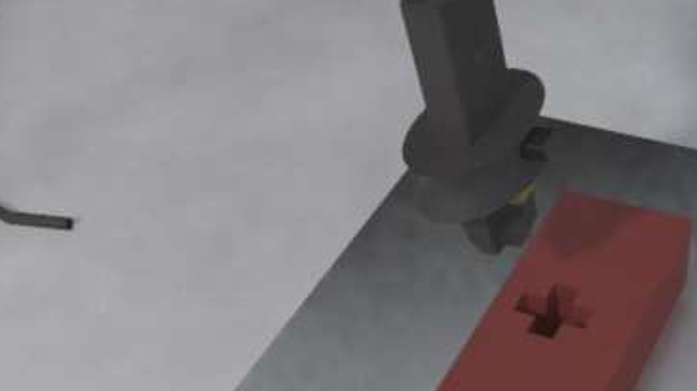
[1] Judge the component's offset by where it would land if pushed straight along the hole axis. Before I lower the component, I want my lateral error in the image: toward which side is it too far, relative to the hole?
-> The left.

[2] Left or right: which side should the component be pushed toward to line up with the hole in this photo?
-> right

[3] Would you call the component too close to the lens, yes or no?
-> Yes

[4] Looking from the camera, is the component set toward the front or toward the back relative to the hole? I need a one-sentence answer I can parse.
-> It is set toward the front.

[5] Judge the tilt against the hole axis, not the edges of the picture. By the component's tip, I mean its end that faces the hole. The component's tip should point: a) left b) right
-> a

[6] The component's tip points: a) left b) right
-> b

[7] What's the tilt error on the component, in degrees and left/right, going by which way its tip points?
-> 7° right

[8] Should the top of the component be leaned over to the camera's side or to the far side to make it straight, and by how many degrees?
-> To the camera's side, 4 degrees.
